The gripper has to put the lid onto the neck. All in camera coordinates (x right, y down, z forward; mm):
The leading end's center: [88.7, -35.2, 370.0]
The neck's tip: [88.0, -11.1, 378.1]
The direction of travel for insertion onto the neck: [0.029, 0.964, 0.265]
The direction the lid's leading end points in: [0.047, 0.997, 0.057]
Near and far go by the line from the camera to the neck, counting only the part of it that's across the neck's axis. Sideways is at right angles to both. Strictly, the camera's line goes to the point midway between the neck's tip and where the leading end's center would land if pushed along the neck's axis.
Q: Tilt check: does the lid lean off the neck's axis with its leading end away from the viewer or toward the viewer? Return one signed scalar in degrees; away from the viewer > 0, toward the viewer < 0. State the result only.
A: -12
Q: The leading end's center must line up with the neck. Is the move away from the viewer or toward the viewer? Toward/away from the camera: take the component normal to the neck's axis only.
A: Away
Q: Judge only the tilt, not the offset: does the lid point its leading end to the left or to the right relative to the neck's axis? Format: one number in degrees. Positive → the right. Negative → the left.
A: 4
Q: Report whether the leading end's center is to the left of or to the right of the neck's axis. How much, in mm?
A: Right, 2 mm
